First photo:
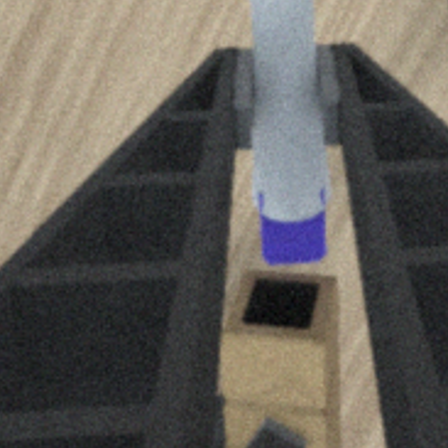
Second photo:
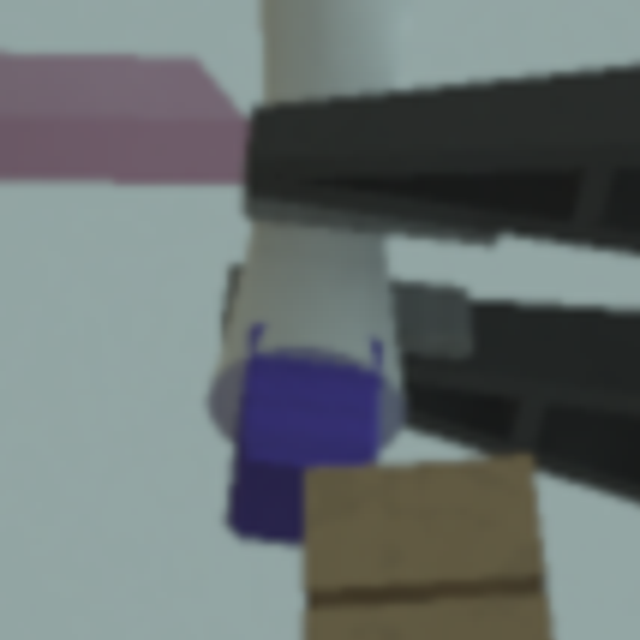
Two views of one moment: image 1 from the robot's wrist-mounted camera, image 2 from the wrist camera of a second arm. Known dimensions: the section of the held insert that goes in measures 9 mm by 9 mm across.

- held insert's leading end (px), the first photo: (294, 246)
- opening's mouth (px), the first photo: (281, 302)
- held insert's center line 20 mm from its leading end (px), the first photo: (288, 123)
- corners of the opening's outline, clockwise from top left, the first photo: (255, 277), (321, 282), (310, 330), (239, 323)
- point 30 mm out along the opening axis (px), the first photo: (273, 101)
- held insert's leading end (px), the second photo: (299, 507)
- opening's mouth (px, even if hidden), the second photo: (422, 535)
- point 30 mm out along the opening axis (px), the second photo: (405, 238)
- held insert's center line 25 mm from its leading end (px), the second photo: (317, 259)
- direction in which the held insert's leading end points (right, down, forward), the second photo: [0.03, 0.68, -0.74]
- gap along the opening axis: 3.5 mm
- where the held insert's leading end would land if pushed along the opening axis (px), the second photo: (299, 547)
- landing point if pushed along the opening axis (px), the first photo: (295, 267)

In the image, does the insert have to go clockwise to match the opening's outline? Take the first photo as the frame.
Yes.

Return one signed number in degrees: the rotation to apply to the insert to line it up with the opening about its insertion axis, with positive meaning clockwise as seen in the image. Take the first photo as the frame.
12

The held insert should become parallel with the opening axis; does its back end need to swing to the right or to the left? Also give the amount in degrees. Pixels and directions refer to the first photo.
1° right

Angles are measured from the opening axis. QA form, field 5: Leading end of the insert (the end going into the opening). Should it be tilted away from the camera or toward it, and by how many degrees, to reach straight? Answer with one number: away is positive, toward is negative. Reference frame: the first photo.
-3°

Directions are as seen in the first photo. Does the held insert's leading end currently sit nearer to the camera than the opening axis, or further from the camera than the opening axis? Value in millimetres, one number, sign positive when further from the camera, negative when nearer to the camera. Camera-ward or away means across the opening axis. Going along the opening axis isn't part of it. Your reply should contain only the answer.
7.5

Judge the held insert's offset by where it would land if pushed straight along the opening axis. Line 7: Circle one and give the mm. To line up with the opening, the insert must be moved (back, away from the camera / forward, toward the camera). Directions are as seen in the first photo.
Forward, toward the camera, 7.5 mm

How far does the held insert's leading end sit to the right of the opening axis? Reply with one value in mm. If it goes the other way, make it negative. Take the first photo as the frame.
2.1

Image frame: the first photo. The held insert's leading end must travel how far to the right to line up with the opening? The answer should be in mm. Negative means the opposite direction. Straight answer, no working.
-2.1

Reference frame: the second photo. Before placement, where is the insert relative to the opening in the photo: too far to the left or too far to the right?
It's too far to the left.

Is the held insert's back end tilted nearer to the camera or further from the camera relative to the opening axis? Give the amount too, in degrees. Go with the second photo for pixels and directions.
0°

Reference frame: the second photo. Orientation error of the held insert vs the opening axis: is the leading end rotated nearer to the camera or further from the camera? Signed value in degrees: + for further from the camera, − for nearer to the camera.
0
